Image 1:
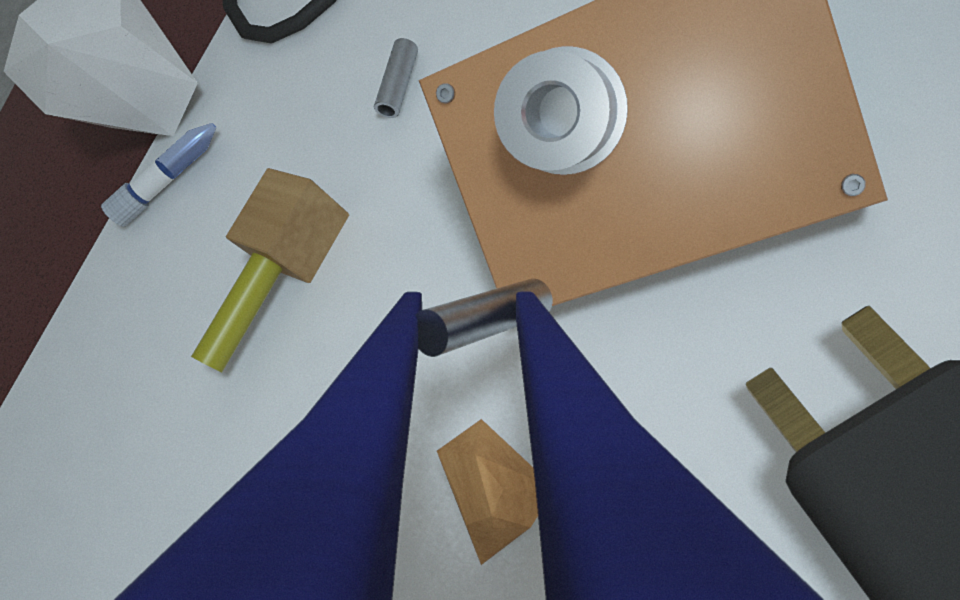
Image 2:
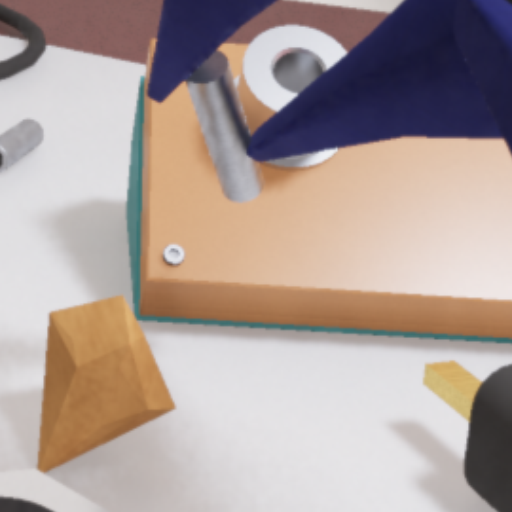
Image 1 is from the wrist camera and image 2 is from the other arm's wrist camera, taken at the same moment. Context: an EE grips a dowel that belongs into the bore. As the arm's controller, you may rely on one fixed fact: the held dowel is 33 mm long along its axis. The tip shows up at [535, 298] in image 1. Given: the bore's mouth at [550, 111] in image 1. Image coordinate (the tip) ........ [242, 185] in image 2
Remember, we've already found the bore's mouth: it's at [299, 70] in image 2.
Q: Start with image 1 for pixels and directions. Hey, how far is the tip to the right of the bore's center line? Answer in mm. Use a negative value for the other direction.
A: -0.5
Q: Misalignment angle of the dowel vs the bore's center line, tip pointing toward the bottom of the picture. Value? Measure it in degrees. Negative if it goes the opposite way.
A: 1
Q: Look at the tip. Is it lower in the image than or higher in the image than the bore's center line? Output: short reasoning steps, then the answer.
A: Tip at [535, 298], bore at [550, 111]
Gap along the axis ≈ 9.0 mm
Pushed straight in, it lands at [543, 289]
Its miss has a component of 177.7 px toward the bottom of the picture
Scale that way ≈ 4.78 px/mm
Offset = 177.7 / 4.78 = 37.2 mm
=> Lower
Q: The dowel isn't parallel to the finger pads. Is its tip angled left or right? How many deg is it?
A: 37° right
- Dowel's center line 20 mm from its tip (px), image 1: [476, 317]
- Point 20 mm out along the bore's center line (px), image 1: [529, 111]
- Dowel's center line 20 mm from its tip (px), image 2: [221, 116]
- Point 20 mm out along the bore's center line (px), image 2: [316, 12]
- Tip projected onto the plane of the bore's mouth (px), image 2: [236, 208]
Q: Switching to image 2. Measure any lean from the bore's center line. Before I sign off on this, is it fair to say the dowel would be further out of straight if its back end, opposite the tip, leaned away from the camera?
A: Yes
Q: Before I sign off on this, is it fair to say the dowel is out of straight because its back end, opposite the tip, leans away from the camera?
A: Yes
